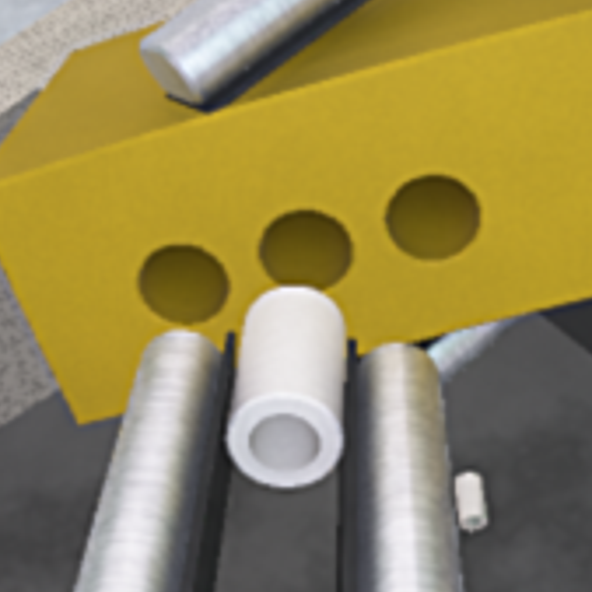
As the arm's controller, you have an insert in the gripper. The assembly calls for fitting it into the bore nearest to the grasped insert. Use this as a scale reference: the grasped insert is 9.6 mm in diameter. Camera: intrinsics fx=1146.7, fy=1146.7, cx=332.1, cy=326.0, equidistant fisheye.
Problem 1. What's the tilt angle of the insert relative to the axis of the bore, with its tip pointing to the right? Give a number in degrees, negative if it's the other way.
0
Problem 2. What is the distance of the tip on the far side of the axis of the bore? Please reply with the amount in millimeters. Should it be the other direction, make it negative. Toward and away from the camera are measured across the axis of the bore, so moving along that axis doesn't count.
+1.3
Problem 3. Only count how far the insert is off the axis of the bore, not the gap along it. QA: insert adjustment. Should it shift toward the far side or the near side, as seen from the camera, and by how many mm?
Near side, 1.3 mm
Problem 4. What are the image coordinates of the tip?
(294, 330)
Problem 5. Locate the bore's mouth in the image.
(305, 254)
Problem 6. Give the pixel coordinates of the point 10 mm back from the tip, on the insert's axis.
(289, 388)
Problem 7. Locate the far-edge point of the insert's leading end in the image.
(290, 373)
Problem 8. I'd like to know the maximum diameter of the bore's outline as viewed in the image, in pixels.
94
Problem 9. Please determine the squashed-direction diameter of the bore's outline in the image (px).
83
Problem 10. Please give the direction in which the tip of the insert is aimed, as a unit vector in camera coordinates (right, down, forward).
[0.02, -0.50, 0.86]
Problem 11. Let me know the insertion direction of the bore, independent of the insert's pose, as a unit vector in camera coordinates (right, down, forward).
[0.02, -0.50, 0.86]
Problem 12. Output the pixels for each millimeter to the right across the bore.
9.5
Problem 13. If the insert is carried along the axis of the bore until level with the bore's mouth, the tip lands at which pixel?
(300, 264)
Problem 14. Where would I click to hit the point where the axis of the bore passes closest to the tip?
(300, 319)
